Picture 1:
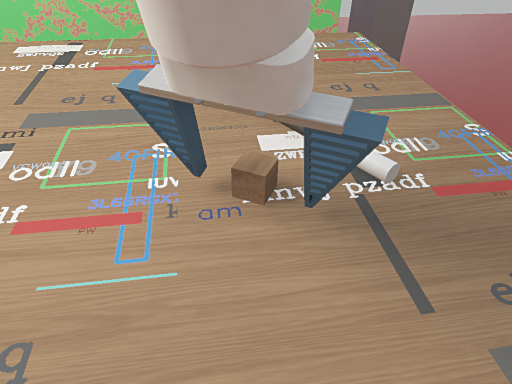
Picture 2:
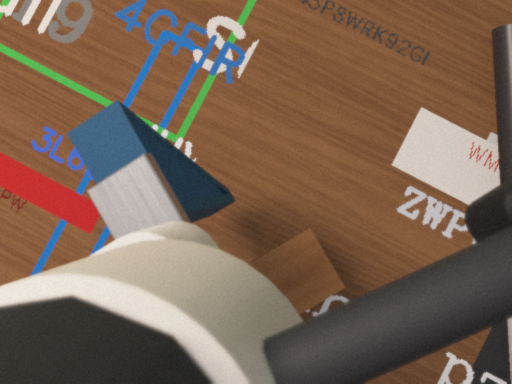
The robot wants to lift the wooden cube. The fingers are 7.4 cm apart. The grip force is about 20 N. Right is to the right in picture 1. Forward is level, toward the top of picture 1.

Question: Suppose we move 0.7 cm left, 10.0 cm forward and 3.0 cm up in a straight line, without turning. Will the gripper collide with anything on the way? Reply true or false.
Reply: false
